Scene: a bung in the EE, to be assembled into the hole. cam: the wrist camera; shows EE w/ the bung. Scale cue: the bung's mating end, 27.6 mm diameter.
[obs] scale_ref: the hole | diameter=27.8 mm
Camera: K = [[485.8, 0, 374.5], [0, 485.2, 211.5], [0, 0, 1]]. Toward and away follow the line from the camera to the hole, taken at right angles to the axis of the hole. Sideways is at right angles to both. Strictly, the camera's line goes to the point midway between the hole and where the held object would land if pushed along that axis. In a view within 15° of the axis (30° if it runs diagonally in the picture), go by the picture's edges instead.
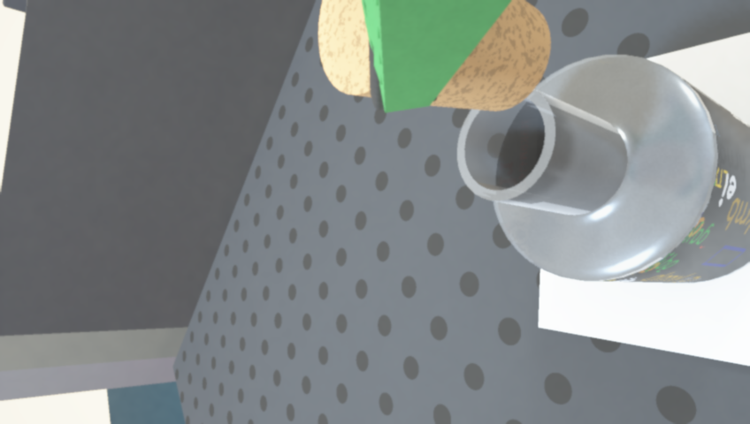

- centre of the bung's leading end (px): (502,57)
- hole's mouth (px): (501,142)
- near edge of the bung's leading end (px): (545,69)
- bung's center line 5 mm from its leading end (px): (488,52)
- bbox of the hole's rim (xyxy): [464, 94, 544, 190]
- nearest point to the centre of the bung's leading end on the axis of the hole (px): (442,124)
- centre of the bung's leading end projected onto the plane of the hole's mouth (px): (560,85)

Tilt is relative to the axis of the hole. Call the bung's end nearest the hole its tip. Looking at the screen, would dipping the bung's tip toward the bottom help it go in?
Yes

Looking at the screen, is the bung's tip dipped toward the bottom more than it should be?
No

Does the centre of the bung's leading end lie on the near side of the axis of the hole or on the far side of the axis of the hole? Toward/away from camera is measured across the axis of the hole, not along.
near side

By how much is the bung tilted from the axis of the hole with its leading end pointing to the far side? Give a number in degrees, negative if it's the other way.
2.9

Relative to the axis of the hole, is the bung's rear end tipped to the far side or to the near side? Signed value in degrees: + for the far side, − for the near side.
-2.9
